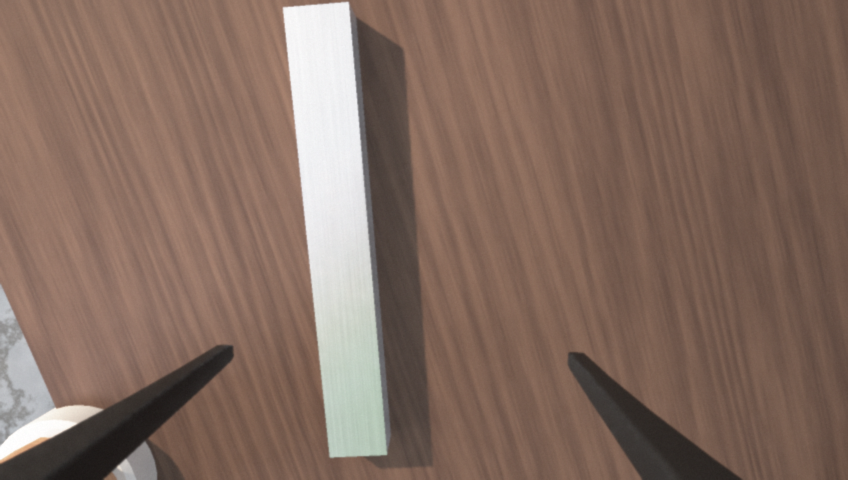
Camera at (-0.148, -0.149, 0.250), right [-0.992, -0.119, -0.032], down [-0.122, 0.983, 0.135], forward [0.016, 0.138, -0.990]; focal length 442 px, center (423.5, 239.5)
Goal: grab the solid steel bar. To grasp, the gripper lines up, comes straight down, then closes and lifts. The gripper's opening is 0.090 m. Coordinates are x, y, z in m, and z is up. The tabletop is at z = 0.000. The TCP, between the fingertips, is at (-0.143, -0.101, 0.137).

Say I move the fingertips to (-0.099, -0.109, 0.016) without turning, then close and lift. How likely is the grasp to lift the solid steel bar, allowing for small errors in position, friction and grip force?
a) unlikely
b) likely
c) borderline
c

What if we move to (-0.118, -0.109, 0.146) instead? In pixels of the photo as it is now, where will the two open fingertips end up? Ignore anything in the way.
(119, 320) and (479, 327)

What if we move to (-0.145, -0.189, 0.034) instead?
(347, 92) and (538, 92)

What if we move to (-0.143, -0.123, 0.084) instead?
(300, 242) and (536, 245)

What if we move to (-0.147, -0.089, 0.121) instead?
(266, 368) and (558, 374)

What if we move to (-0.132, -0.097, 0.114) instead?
(232, 330) and (509, 336)

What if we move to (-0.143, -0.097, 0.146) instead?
(216, 380) and (575, 389)

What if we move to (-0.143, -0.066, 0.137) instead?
(226, 466) and (547, 475)

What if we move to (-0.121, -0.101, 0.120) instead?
(189, 321) and (480, 327)
